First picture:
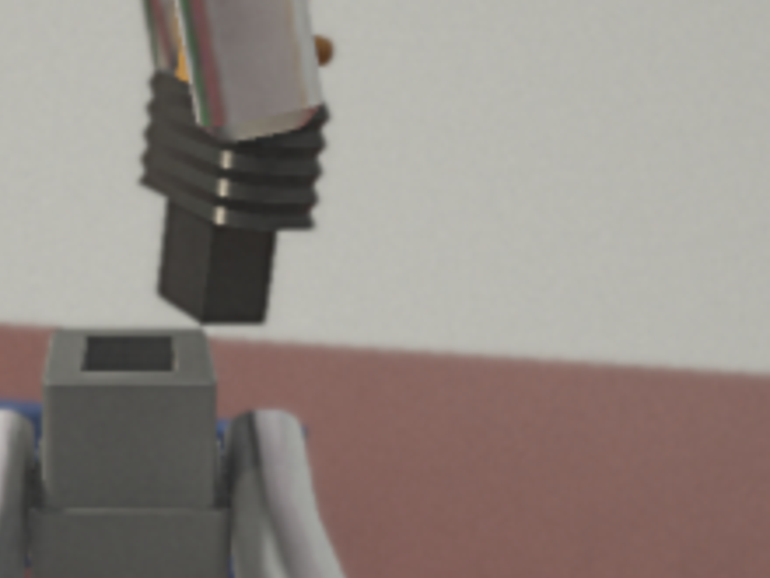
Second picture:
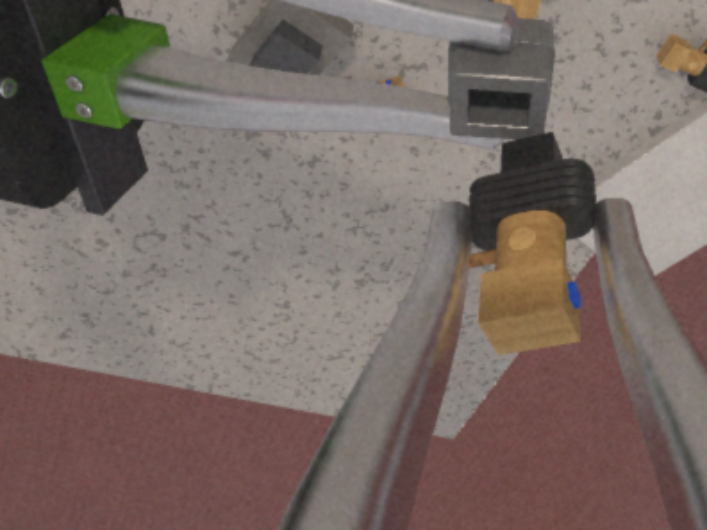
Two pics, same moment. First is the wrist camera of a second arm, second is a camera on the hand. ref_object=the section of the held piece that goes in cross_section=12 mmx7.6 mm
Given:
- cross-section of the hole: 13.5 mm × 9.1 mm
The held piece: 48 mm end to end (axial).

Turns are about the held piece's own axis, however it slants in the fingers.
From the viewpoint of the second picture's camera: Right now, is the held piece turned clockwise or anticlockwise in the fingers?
anticlockwise
